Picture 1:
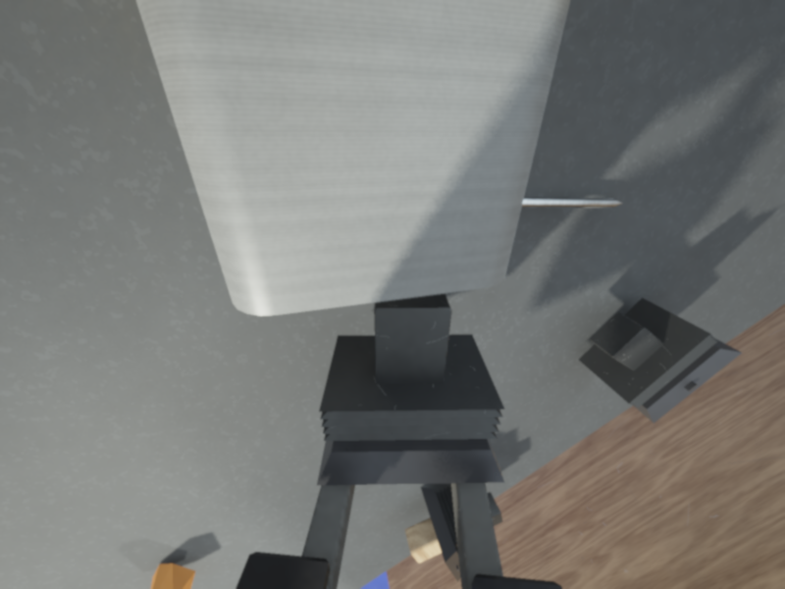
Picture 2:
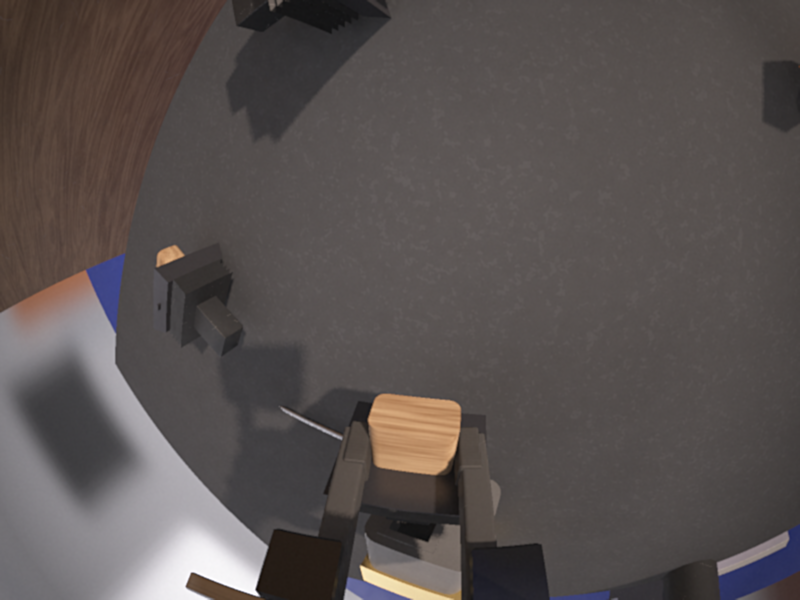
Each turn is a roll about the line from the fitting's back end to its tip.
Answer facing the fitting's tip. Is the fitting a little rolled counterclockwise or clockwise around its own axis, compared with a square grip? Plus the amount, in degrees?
counterclockwise, 5°
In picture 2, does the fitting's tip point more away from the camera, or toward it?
away
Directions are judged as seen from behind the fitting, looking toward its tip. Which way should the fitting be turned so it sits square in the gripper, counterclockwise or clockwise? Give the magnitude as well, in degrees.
counterclockwise, 5°
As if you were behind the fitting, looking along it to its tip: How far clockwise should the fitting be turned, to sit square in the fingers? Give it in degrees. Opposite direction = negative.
-5
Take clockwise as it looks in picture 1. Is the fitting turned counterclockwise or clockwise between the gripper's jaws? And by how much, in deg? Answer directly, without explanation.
counterclockwise, 5°
